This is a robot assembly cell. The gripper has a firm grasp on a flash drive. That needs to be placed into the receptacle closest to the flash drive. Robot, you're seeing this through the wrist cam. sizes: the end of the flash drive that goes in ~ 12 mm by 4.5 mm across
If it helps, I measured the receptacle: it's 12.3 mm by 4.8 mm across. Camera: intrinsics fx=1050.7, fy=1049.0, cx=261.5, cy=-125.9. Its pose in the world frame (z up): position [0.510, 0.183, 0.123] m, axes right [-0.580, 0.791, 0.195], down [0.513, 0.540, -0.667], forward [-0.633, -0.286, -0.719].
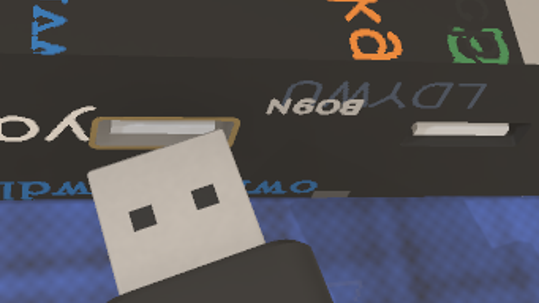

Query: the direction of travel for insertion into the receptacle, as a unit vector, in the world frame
[-0.74, -0.67, 0.00]

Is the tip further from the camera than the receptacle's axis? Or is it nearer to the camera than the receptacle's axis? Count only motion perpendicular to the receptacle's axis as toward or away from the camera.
nearer

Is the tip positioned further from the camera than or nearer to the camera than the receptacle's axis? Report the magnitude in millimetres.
nearer, 3 mm

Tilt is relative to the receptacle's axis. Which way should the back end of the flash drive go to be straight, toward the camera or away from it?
Away from the camera, by 3°.

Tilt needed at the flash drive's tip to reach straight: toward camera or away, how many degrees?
Toward, 3°

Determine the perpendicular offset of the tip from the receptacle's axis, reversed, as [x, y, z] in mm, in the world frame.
[-0.8, 0.9, -2.9]
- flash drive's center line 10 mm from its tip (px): (191, 267)
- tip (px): (157, 161)

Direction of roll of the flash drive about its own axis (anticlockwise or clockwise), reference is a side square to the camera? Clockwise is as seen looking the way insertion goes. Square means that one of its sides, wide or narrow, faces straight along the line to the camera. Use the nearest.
clockwise
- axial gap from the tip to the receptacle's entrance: 4 mm
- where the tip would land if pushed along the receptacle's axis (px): (155, 117)

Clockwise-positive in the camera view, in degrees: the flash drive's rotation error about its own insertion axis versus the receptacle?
-12°

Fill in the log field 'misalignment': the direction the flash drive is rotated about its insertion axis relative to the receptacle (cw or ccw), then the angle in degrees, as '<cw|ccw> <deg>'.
ccw 12
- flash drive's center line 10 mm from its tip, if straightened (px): (161, 276)
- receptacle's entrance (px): (164, 133)
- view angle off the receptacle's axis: 62°
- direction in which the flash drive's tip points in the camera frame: [-0.34, -0.68, 0.65]
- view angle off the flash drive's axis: 61°

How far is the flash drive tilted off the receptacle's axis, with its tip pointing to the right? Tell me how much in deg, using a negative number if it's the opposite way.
-14
